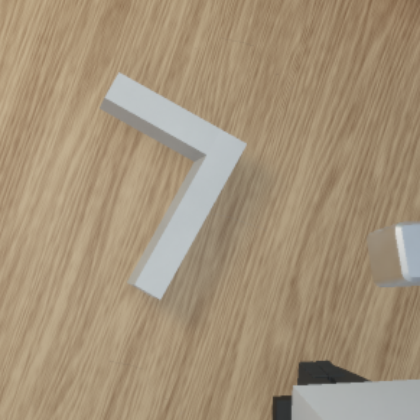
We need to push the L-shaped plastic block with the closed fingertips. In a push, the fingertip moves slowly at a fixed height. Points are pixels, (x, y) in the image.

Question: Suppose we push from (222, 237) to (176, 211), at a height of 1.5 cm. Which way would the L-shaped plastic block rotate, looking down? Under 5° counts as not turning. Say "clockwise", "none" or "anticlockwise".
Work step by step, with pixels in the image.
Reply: In the image, it goes mostly left.
The center of mass is at (174, 176).
The push's line passes below the center of mass.
Pushing left, below the center of mass, turns it clockwise.
Answer: clockwise
